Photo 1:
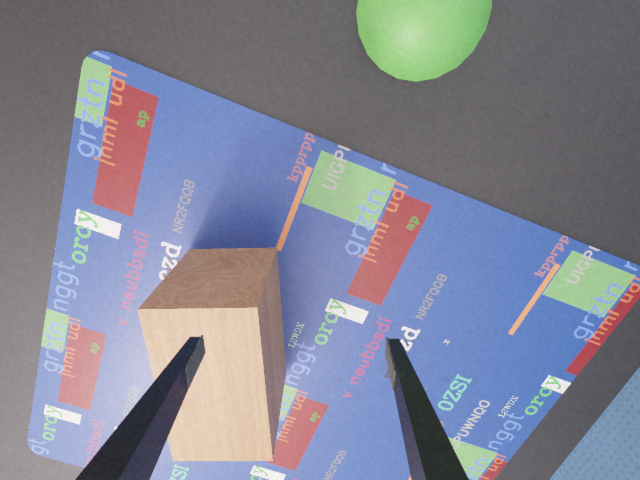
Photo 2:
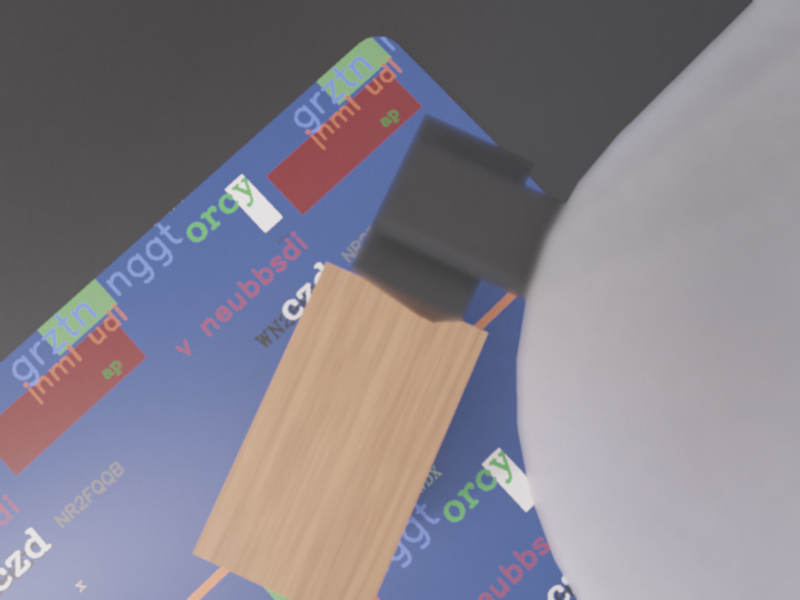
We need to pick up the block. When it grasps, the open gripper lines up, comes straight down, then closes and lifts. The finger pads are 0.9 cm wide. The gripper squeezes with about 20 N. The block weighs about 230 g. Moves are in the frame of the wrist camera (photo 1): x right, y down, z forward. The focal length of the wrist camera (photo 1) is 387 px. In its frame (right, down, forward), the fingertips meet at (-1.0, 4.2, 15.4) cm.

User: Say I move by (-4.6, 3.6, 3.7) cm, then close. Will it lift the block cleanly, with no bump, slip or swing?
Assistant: No.

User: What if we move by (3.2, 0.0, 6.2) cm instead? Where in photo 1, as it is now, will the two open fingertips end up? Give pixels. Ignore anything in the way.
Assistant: (294, 314) and (423, 315)

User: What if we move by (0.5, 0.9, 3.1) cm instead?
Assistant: (233, 345) and (384, 346)

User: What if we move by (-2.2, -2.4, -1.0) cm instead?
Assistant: (136, 286) and (330, 288)

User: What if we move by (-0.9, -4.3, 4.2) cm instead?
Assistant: (210, 236) and (352, 237)

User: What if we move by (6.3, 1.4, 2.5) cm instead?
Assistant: (355, 360) and (512, 362)

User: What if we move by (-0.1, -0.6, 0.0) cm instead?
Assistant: (202, 327) and (383, 329)

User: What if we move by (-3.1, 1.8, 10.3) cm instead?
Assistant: (204, 328) and (312, 329)
